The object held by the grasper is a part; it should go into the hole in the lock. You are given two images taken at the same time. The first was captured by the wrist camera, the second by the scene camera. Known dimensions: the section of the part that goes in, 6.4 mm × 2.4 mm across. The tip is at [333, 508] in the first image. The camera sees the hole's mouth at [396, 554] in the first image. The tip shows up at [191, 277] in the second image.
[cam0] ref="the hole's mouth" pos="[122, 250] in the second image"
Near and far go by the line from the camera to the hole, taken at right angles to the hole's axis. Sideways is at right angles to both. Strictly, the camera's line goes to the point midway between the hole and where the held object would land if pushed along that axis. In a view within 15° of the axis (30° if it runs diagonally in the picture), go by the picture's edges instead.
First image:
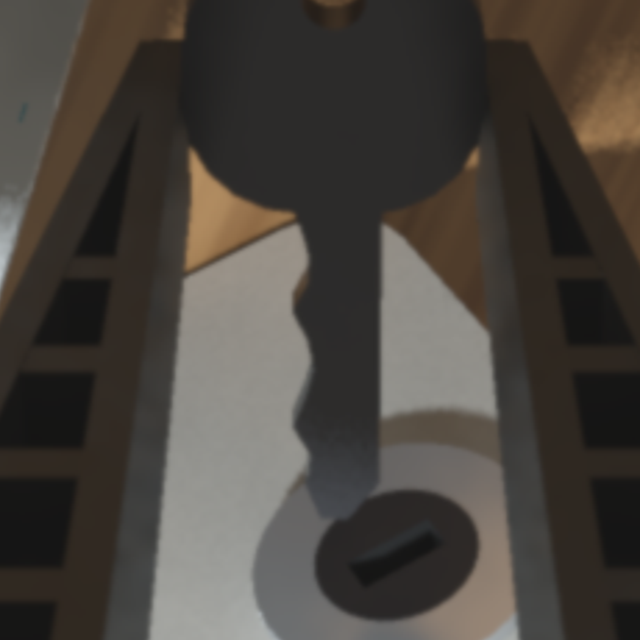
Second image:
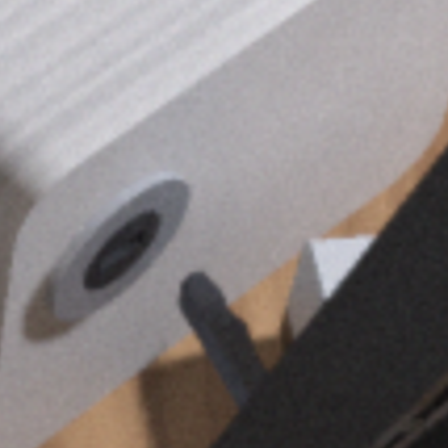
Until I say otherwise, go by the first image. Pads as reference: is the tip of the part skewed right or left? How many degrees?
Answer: 0°
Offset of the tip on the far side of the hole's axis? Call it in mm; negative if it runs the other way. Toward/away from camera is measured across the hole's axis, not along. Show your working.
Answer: The first image: tip at [333, 508], hole at [396, 554]
The second image: tip at [191, 277], hole at [122, 250]
Let g be the gap along the axis, d the offset away from the first image's camera, and s the offset to the right in the first image
s ≈ -3.3 mm
In the first image it looks 4.3 mm out along the axis: 0.66 g + 0.75 d + 0.01 s = 4.3
In the second image it looks 7.7 mm out along the axis: 0.94 g + 0.25 d - 0.24 s = 7.7
Solving: g = 7.6 mm, d = -0.9 mm
Answer: -0.9
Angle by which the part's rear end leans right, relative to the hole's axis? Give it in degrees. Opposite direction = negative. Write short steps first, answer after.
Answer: Tip at [333, 508]
30 mm back along its center line: [333, 133]
If it were straight, that would be at [233, 192]
The difference has a component of 114.3 px right
At about 15.79 px/mm, that's 114.3 / 15.79 = 7.2 mm
Its rear end leans asin(7.2 / 30) = 14° that way, so its tip points left
Answer: 14
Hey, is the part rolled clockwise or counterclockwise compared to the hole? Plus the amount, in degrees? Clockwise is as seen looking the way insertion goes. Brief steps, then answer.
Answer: Across its tip, its midline runs from [320, 508] to [347, 508]
Matched to the hole, that would run from [321, 511] to [346, 504]
So it's rolled about 26° clockwise
Answer: clockwise, 26°
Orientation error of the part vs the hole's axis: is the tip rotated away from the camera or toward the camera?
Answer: toward
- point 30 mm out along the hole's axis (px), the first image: [307, 256]
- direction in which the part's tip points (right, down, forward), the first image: [0.00, 0.87, 0.50]
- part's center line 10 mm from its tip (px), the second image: [233, 348]
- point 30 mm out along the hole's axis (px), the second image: [313, 425]
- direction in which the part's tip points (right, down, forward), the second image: [-0.37, -0.77, 0.51]
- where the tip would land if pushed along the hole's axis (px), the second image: [144, 234]
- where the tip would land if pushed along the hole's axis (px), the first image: [355, 577]
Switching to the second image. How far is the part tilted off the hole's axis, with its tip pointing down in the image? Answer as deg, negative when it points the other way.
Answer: -16
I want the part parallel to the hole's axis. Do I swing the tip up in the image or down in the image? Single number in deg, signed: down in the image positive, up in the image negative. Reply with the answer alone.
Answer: 16
